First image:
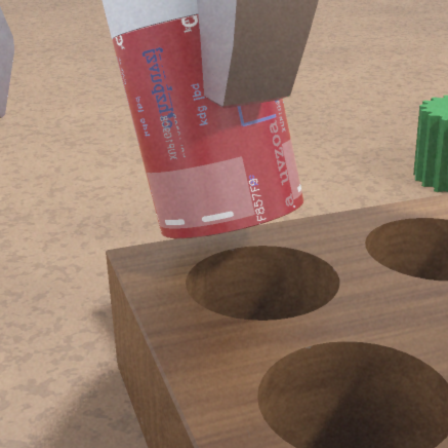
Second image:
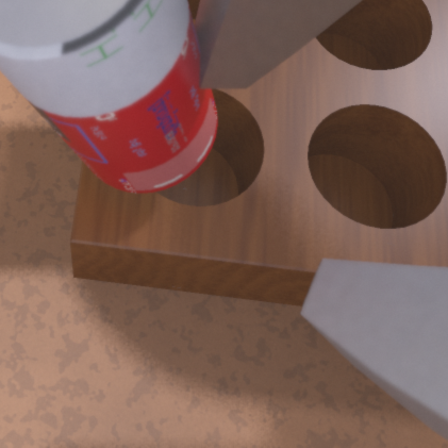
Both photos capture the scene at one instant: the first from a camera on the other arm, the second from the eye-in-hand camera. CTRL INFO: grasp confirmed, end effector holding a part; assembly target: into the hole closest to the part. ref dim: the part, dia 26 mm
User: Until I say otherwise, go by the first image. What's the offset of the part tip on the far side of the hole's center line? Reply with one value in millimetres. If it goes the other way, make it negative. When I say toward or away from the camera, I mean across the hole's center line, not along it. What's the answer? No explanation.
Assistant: 9.1
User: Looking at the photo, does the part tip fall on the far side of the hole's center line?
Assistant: yes
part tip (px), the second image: (146, 126)
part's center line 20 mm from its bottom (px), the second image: (118, 76)
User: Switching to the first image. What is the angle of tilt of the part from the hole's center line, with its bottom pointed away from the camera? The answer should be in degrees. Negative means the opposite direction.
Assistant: -13
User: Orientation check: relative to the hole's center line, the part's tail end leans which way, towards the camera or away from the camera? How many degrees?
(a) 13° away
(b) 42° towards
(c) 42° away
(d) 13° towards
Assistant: a
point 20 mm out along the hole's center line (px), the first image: (262, 170)
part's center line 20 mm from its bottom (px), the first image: (207, 106)
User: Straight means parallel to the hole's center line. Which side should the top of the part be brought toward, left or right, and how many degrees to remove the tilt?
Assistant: Right, 12°
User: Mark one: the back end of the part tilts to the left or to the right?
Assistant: left
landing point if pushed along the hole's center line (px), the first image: (233, 256)
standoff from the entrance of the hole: 7.6 mm
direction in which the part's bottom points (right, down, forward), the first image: [0.21, 0.95, 0.22]
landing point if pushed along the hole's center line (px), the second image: (143, 144)
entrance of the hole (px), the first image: (262, 279)
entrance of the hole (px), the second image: (196, 143)
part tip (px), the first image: (232, 218)
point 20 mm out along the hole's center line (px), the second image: (215, 88)
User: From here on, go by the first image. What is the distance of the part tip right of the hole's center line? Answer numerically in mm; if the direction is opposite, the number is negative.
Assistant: -5.1
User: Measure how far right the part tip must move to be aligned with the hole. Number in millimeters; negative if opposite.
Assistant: 5.1
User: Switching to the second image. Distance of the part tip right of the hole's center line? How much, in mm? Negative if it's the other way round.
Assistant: -9.9
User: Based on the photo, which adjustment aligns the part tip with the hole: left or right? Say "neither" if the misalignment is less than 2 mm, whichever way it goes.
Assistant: right
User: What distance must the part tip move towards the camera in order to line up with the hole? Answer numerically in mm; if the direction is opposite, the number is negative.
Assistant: -3.2
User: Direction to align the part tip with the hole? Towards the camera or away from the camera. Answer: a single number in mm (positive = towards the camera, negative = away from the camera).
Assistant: -3.2
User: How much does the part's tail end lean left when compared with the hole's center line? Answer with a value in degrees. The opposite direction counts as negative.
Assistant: 15
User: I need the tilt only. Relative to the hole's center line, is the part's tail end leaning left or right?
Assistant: left
